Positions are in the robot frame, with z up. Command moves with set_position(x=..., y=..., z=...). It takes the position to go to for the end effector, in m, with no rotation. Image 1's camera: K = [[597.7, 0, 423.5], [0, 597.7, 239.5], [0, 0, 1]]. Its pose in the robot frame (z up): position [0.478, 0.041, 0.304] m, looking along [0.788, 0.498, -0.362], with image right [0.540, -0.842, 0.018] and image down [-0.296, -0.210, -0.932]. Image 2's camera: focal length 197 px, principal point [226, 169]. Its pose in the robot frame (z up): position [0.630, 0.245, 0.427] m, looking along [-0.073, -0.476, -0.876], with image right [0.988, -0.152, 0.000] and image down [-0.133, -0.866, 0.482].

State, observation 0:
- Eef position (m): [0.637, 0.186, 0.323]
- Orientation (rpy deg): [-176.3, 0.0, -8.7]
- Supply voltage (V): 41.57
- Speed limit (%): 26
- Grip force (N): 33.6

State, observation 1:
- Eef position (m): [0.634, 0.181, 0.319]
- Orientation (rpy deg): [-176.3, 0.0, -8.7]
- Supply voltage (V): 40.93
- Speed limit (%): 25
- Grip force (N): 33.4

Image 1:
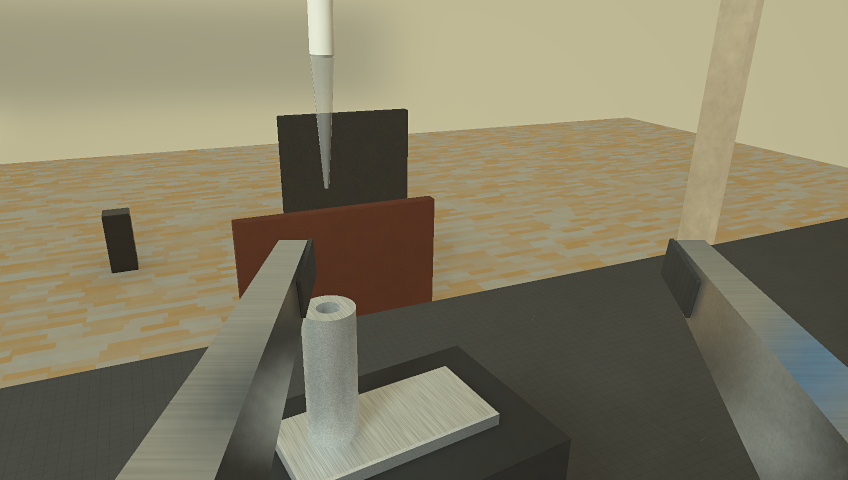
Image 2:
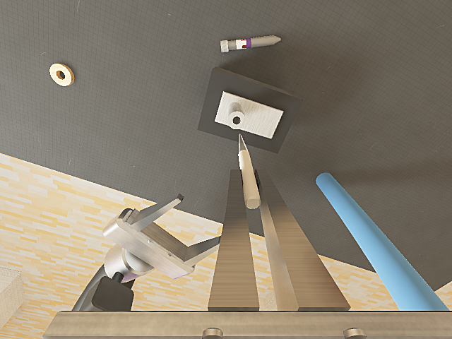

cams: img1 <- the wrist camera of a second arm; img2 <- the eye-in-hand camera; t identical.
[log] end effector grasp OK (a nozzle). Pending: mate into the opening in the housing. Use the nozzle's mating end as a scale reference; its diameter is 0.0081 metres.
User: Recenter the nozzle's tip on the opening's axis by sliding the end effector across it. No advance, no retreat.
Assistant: set_position(x=0.633, y=0.182, z=0.319)
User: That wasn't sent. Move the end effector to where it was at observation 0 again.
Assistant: set_position(x=0.637, y=0.186, z=0.323)
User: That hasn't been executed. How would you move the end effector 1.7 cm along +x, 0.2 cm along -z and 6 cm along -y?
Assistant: set_position(x=0.651, y=0.121, z=0.317)
